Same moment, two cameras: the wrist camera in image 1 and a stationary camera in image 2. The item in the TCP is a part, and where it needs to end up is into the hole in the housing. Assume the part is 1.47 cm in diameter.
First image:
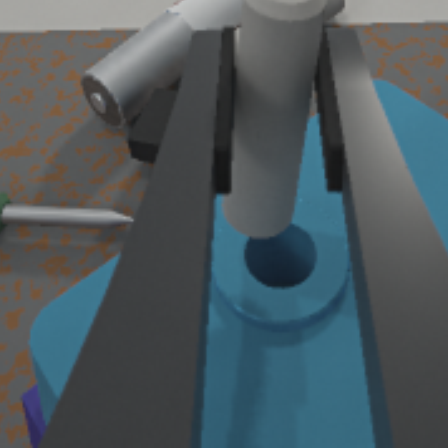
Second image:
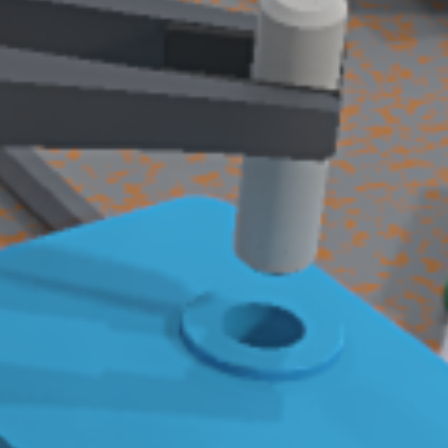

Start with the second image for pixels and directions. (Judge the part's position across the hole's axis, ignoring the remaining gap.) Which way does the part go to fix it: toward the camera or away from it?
Toward the camera, 4.8 mm.
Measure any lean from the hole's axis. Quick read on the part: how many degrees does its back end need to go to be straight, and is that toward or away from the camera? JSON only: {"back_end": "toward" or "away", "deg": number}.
{"back_end": "away", "deg": 6}
